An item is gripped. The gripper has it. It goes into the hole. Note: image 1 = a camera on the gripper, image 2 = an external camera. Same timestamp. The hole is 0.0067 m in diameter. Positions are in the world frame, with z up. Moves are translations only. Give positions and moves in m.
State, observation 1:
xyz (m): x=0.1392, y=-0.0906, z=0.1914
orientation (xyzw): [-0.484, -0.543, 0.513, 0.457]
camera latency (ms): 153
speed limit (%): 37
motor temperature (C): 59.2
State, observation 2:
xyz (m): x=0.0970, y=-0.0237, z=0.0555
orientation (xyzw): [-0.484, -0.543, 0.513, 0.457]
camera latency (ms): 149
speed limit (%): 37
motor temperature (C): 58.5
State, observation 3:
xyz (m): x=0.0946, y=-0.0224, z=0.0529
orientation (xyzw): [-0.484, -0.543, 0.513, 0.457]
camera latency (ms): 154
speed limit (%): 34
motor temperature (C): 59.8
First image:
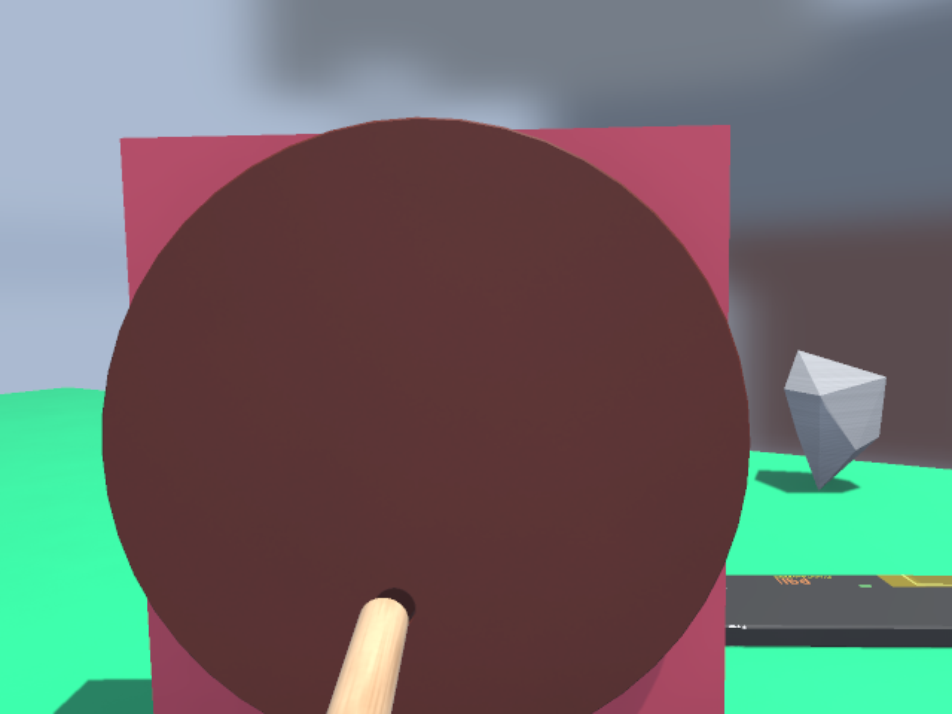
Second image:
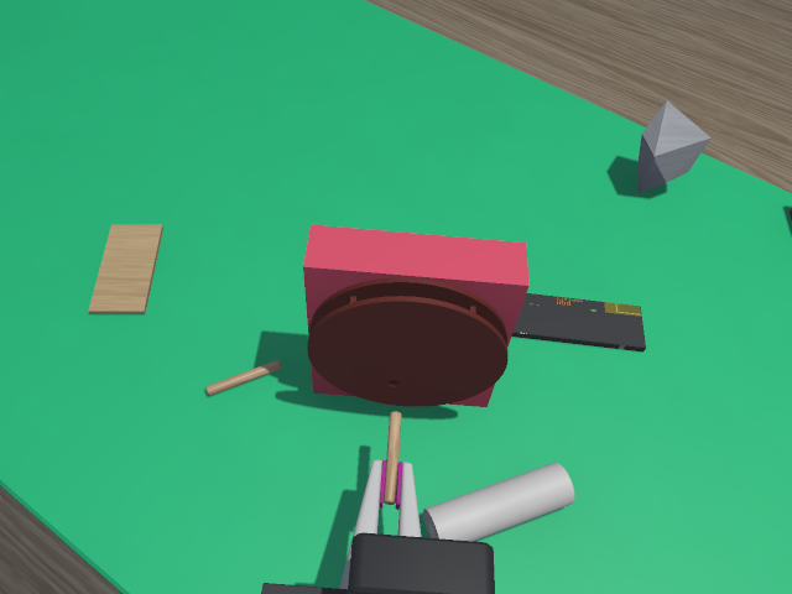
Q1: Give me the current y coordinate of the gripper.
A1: -0.0224

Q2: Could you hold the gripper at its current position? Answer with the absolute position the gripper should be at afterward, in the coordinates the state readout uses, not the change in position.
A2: x=0.0946, y=-0.0224, z=0.0529
